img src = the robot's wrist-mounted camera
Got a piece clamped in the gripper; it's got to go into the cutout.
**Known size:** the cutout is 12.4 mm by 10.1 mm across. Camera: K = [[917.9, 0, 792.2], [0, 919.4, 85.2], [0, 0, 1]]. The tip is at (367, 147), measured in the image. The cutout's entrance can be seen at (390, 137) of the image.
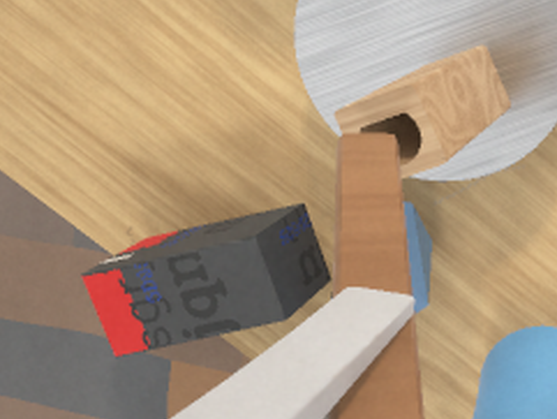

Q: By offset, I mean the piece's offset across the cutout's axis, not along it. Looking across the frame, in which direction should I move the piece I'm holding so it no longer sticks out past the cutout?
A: To the right.
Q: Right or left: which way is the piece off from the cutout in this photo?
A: It's off to the left.
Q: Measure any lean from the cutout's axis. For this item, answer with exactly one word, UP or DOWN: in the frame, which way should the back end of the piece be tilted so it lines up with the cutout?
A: UP
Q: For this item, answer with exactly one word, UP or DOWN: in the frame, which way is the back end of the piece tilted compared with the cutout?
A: DOWN
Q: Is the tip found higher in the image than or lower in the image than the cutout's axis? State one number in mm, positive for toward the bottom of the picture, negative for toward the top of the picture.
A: 0.0
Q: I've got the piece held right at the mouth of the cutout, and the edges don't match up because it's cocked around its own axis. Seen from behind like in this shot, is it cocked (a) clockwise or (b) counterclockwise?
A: a
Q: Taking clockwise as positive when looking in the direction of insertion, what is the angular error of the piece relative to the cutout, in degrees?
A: 29.2°
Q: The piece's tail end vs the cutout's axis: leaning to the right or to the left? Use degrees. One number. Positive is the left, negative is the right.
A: -22.6
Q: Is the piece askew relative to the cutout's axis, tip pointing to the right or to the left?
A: Left
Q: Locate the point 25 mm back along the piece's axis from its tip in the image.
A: (370, 211)
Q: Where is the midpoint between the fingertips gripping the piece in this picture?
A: (380, 337)
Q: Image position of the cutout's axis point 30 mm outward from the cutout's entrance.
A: (318, 184)
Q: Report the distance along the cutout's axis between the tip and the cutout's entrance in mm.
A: 7.2 mm
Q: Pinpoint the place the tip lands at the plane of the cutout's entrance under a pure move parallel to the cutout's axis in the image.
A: (383, 137)
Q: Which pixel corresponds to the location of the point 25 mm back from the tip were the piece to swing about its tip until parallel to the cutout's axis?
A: (303, 188)
